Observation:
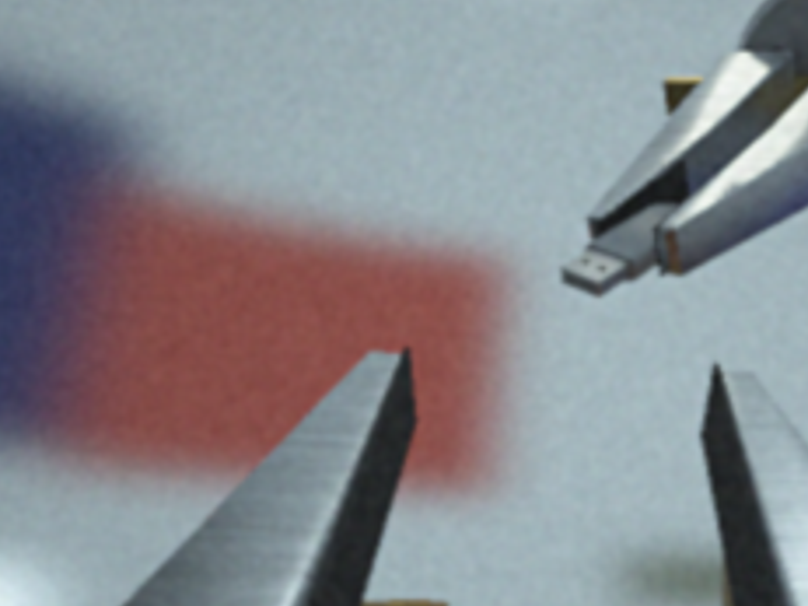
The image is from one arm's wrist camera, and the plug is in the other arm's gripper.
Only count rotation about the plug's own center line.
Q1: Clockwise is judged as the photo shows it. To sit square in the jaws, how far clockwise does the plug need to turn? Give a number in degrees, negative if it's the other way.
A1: -10
